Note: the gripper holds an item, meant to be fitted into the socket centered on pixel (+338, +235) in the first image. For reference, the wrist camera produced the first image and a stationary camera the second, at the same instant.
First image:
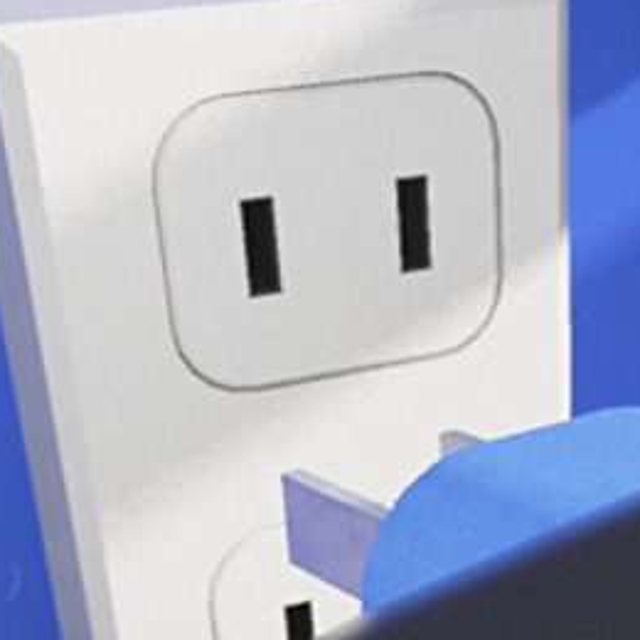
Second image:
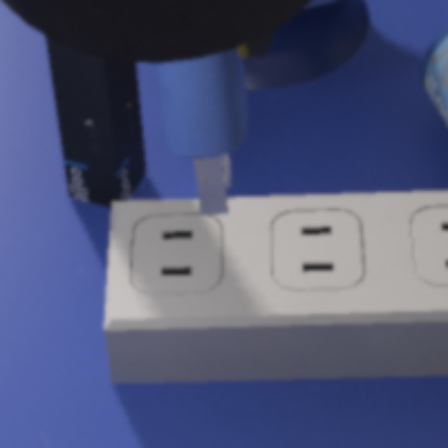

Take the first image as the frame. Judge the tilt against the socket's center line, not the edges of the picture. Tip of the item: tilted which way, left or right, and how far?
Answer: 13° to the left

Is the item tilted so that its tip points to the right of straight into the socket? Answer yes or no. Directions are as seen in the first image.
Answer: no

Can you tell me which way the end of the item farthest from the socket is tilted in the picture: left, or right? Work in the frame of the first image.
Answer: Right

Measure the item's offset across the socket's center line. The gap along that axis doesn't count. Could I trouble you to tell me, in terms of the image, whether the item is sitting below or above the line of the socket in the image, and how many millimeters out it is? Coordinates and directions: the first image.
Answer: Below, 11 mm

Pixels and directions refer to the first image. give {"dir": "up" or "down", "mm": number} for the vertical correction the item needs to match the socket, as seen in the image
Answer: {"dir": "up", "mm": 11}

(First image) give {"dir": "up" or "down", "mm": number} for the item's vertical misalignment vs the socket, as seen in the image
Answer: {"dir": "down", "mm": 11}

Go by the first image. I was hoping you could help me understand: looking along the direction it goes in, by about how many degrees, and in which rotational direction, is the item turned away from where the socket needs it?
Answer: 3° clockwise

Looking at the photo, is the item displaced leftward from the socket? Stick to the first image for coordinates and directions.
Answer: Yes

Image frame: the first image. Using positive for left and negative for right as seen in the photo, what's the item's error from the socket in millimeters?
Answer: +7 mm

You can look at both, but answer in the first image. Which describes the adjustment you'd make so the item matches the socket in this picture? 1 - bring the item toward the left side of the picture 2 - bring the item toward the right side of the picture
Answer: 2

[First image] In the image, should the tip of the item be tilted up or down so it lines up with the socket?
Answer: up

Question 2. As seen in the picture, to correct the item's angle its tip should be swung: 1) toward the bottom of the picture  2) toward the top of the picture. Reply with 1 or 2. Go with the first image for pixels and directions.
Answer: 2

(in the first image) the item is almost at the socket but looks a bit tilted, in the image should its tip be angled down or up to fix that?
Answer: its tip should be angled up.
